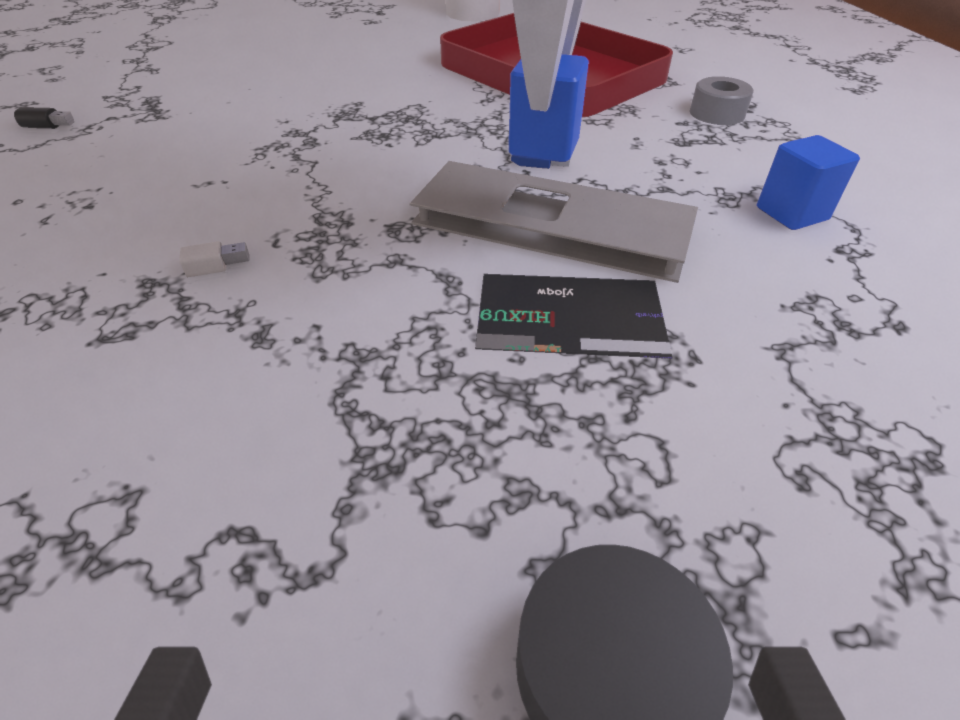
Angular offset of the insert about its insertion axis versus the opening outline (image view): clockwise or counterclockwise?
counterclockwise

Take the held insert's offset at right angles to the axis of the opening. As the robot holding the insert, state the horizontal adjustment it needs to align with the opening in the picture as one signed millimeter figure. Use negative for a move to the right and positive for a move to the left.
+2.1 mm

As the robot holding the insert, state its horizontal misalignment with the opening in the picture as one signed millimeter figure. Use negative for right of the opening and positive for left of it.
-2.1 mm

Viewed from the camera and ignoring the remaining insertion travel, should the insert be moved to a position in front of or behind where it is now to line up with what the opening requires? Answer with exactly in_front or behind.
behind

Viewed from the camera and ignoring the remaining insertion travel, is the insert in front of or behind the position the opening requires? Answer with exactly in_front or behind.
in_front

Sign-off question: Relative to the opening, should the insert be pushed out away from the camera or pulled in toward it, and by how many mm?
Out away from the camera, 8.8 mm
